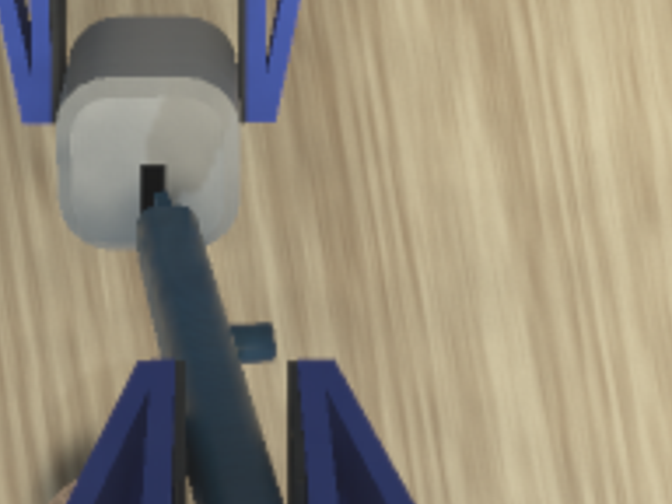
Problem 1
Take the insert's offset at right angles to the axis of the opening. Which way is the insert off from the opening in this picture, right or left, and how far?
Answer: Right, 1 mm

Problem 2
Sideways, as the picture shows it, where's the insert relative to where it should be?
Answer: Too far right

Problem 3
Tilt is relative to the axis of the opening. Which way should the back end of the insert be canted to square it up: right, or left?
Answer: It should be canted left.

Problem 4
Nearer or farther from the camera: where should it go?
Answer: nearer
